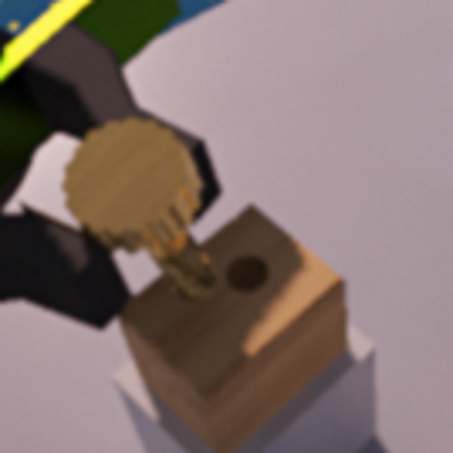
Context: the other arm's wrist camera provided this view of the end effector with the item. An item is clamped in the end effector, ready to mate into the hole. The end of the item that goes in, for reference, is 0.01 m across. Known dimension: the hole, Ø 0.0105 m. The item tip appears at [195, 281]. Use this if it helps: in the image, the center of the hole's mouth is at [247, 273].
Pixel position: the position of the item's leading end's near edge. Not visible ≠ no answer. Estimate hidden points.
[199, 300]
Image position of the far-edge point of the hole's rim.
[242, 255]
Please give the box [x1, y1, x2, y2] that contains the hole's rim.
[224, 255, 269, 292]
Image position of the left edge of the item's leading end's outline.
[174, 287]
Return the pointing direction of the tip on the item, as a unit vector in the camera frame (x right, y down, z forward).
[0.09, 0.47, 0.88]
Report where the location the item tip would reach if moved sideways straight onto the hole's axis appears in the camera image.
[244, 262]
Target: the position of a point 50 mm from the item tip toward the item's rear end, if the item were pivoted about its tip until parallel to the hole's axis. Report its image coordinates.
[158, 142]
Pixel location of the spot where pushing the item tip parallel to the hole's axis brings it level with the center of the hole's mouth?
[198, 292]
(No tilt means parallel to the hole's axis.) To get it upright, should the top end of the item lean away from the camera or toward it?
away
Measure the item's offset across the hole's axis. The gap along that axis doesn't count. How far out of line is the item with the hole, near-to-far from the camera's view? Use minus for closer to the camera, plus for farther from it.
-1.9 mm
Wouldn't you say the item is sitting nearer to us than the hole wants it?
Yes
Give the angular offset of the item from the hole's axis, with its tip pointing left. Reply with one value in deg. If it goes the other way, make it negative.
-7.5
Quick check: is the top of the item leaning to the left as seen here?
Yes.
